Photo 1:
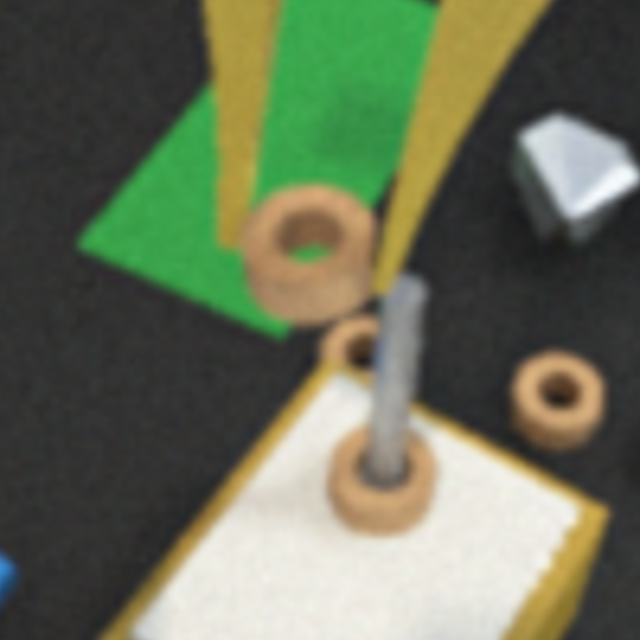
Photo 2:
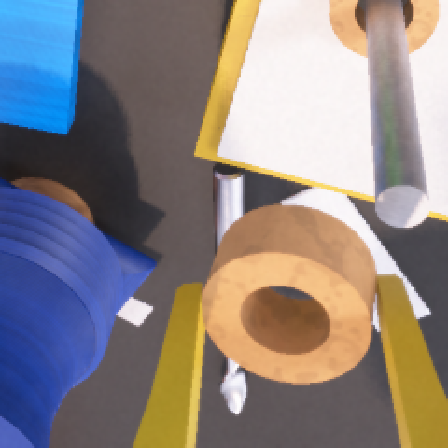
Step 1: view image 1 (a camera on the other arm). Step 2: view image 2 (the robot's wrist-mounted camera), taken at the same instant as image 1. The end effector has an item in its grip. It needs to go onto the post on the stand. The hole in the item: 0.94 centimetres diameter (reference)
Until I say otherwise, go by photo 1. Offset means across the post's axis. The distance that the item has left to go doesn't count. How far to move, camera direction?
1.9 mm away from the camera.

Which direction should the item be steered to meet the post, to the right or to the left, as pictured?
It should be steered to the right.

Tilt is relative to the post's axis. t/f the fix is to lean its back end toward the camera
true

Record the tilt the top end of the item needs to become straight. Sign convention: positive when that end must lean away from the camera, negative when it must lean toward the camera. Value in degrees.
-3°

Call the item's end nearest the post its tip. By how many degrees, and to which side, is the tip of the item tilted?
6° to the right
